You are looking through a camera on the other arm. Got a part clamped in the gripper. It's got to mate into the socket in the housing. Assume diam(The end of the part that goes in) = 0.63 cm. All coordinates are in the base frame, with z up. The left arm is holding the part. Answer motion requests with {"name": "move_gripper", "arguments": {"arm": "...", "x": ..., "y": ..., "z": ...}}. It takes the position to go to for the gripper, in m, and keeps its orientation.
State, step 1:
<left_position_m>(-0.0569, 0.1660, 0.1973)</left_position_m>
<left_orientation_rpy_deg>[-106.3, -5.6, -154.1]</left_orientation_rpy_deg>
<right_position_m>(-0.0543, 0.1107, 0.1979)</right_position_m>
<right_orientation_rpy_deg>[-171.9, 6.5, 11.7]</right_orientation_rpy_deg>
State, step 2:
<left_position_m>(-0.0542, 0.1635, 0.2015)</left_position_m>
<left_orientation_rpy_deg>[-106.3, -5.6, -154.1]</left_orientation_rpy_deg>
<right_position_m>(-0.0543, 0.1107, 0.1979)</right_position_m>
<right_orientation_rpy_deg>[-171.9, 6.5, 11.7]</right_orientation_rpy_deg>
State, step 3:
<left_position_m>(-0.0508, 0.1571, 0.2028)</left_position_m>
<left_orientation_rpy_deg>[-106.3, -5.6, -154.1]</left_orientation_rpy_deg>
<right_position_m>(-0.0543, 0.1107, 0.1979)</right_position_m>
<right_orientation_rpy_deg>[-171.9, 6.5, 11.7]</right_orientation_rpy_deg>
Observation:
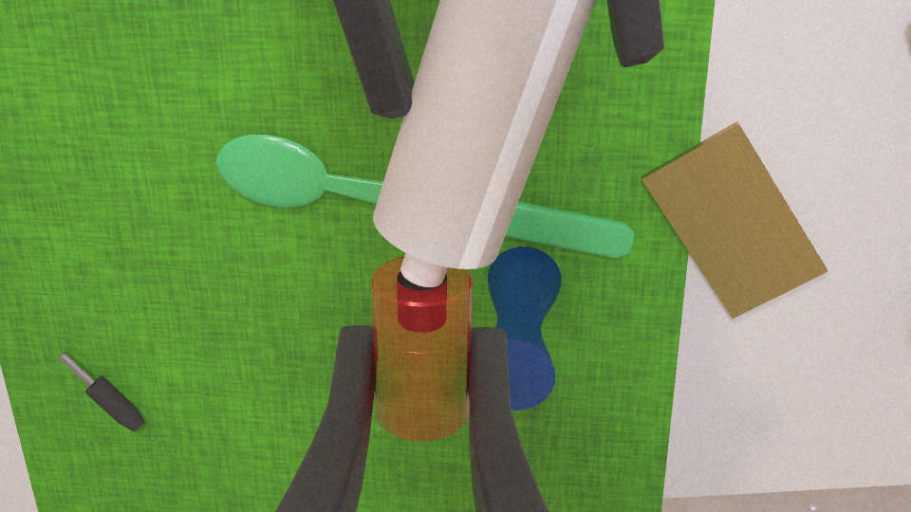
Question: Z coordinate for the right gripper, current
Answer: 0.1979
